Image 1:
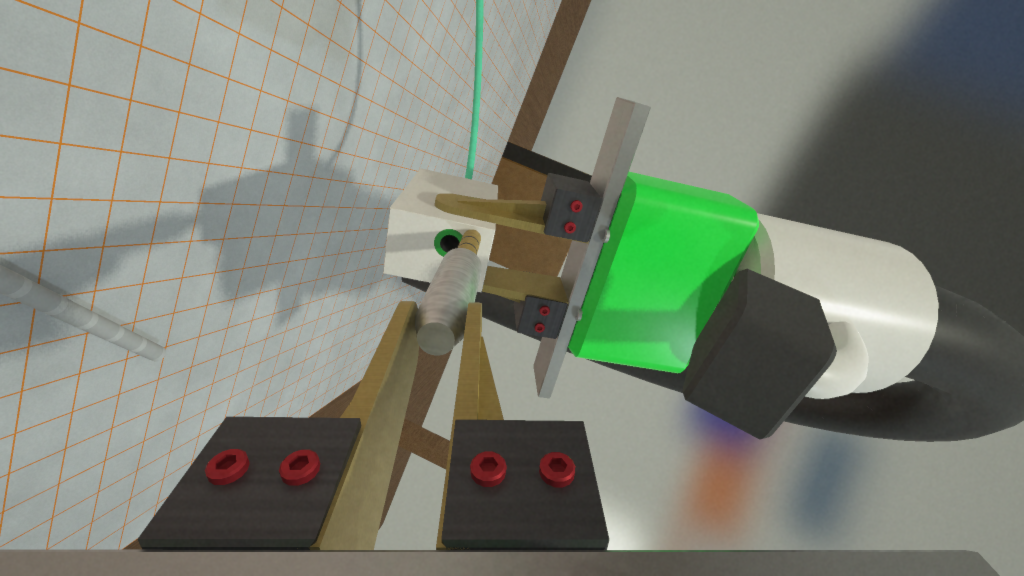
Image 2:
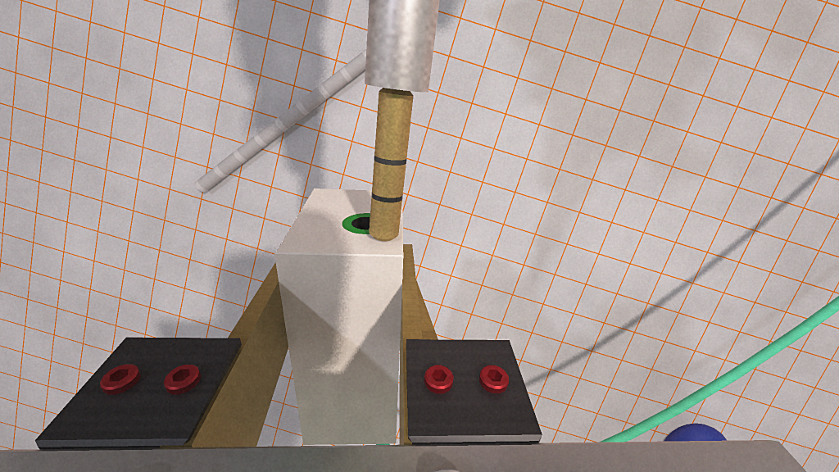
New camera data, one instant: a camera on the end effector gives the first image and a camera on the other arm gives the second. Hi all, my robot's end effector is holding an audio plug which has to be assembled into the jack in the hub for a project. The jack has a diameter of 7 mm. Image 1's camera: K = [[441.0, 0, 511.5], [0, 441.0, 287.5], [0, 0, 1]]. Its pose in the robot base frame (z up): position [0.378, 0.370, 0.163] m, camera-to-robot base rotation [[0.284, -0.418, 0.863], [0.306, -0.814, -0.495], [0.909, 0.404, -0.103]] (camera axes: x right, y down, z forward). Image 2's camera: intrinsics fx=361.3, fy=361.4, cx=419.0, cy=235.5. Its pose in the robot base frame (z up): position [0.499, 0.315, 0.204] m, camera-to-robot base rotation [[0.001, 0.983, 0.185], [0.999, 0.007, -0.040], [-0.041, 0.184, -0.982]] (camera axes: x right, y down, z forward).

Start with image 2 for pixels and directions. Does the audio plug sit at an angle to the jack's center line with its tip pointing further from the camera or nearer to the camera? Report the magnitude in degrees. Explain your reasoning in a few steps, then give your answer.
If it were straight, the audio plug would be seen about 62° from end-on
It's seen about 65° from end-on
Its back end leans 65 - 62 = 3° further from the camera, so its tip points nearer to the camera
=> 3° nearer
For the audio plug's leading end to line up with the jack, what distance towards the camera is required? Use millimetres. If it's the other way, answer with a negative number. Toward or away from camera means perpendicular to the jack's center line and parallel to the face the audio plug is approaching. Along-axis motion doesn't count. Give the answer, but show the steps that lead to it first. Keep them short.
Image 2: tip at (383, 236), jack at (366, 223)
Image 1: tip at (472, 237), jack at (450, 244)
Let g be the gap along the axis, d the offset away from image 2's camera, and s the offset to the right in image 2
s ≈ 3.8 mm
In image 2 it looks -3.0 mm out along the axis: 0.9 g + 0.43 d - 0.01 s = -3.0
In image 1 it looks 6.6 mm across the axis (right is positive): -0.98 d - 0.17 s = 6.6
Solving: g = 0.2 mm, d = -7.4 mm
=> -7.4
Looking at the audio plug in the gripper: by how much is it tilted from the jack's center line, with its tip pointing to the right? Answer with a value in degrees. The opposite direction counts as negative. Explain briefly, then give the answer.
Tip at (383, 236)
30 mm back along its center line: (396, 87)
If it were straight, that would be at (385, 87)
The difference has a component of 12.0 px to the right
At about 5.59 px/mm, that's 12.0 / 5.59 = 2.1 mm
Its back end leans asin(2.1 / 30) = 4° that way, so its tip points to the left
=> -4
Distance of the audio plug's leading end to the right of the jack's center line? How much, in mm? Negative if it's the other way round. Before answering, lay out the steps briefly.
Tip at (383, 236), jack at (366, 223)
Gap along the axis ≈ 0.3 mm
Pushed straight in, it lands at (383, 238)
Its miss has a component of 17.0 px to the right
Scale that way ≈ 4.48 px/mm
Offset = 17.0 / 4.48 = 3.8 mm
=> 3.8
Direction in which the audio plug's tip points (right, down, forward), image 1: [0.02, -0.39, 0.92]
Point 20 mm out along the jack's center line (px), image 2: (365, 136)
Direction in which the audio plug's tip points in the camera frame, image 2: [-0.12, 0.90, 0.41]
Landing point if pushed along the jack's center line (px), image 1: (472, 237)
